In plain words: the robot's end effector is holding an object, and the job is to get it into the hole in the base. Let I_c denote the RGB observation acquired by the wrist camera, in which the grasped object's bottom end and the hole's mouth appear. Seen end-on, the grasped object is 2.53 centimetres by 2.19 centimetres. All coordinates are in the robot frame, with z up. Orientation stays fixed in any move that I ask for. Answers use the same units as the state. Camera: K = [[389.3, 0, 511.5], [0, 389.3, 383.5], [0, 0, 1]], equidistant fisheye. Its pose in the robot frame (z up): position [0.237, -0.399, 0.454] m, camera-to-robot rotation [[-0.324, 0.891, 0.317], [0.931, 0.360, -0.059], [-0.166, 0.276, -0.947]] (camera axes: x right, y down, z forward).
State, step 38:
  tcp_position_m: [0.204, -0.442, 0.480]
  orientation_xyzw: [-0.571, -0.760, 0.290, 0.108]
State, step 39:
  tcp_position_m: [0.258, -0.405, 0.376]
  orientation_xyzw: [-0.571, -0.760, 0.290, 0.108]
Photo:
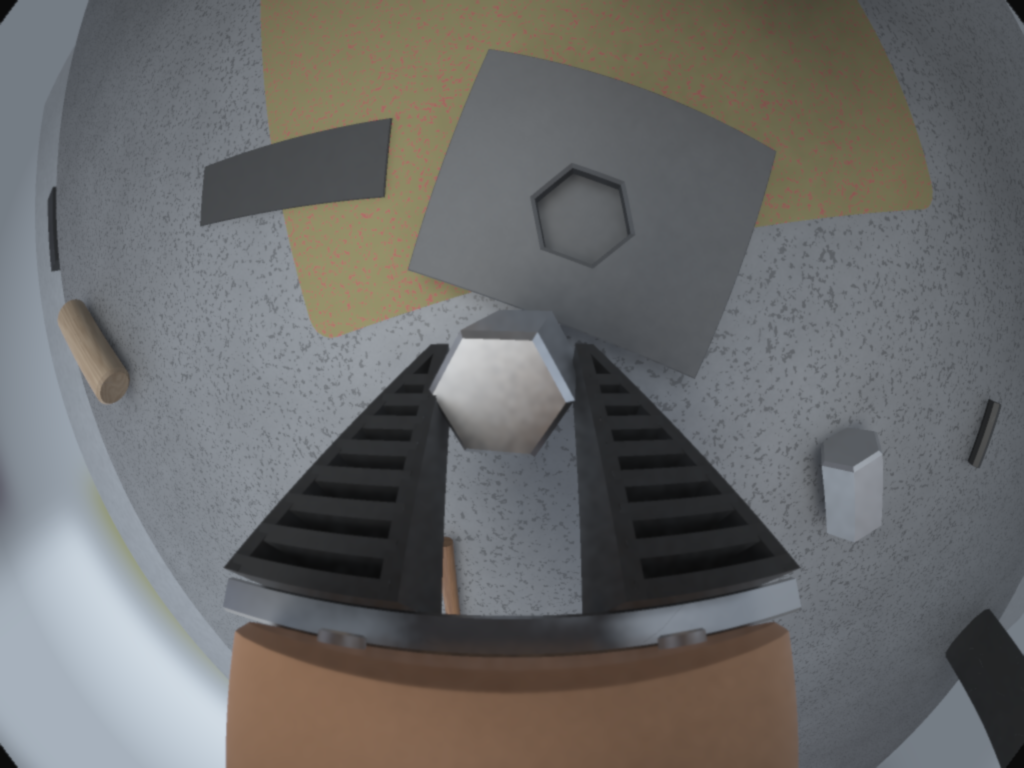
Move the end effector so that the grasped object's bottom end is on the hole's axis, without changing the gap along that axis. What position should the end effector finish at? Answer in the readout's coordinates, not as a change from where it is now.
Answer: [0.220, -0.404, 0.376]
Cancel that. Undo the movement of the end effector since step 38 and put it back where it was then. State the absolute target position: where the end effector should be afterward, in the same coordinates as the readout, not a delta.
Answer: [0.204, -0.442, 0.480]
